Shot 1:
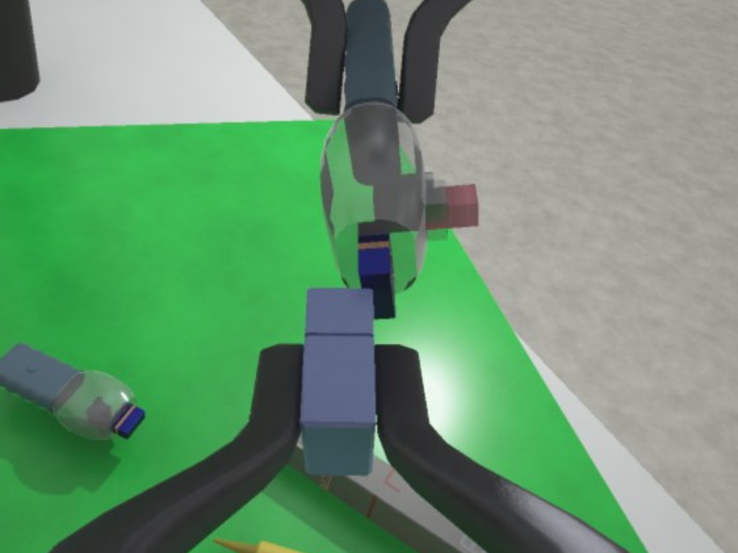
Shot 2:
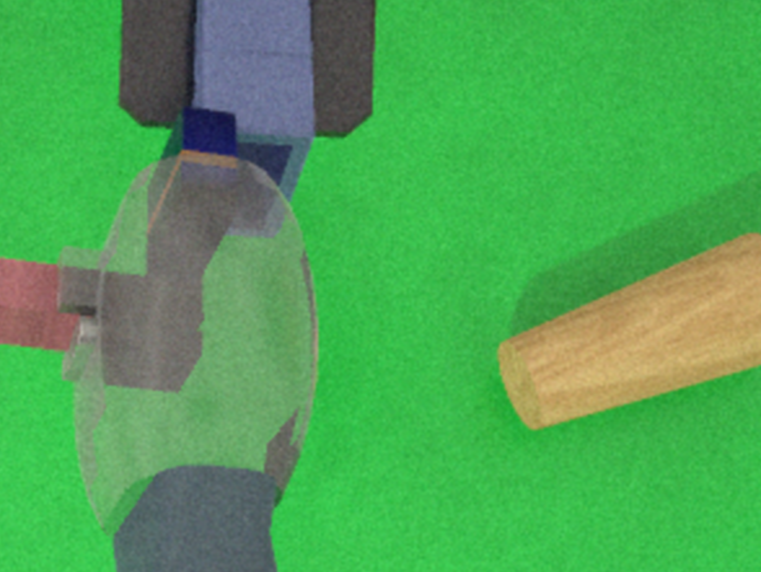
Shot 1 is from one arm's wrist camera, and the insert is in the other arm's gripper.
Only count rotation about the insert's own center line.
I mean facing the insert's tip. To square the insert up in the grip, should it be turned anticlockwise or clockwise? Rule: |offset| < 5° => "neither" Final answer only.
clockwise
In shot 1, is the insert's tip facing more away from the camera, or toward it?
toward
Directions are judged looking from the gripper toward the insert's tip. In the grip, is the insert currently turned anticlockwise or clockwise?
clockwise
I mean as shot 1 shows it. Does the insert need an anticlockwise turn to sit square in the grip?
no
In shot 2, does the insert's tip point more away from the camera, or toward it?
away
